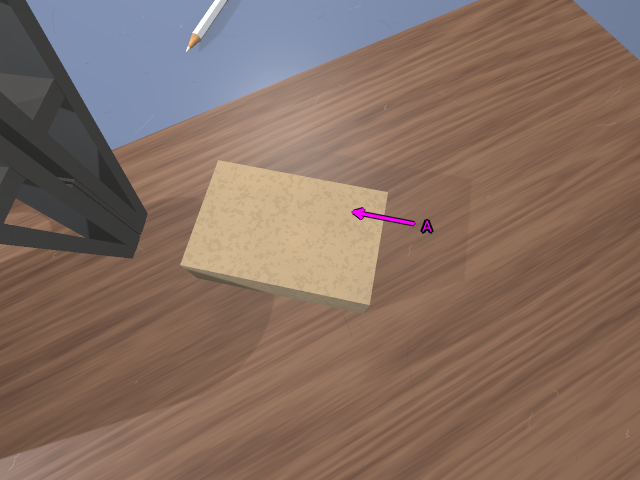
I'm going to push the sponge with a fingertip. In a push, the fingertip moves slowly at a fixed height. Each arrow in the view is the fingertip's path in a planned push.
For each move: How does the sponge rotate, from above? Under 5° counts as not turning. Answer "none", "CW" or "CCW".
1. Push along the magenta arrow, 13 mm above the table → CCW
